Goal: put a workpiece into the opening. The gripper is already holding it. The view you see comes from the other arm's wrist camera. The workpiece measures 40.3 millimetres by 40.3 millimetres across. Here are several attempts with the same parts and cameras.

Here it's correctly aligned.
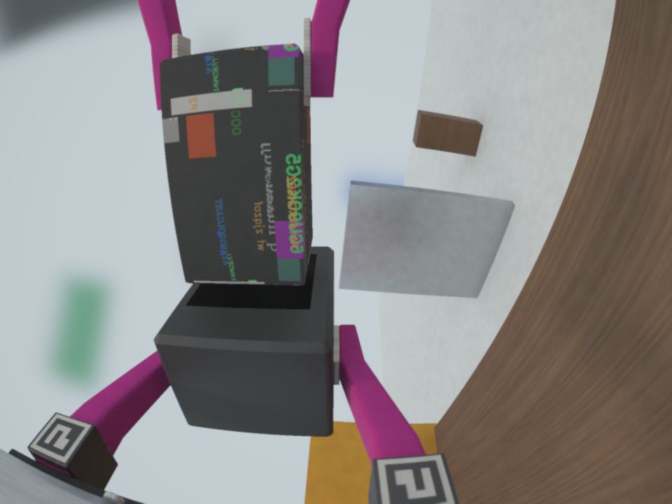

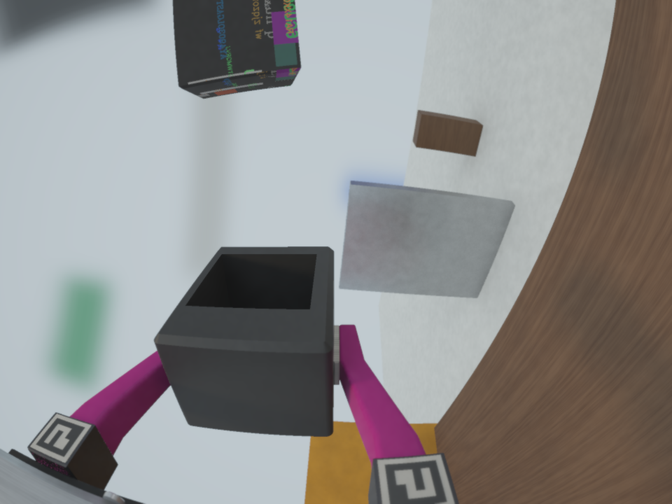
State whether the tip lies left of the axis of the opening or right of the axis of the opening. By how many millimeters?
0.3 mm left

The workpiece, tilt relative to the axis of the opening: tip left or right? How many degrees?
5 deg right

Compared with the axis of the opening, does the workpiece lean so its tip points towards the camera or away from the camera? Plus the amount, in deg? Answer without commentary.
3 deg towards
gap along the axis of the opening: 71.2 mm
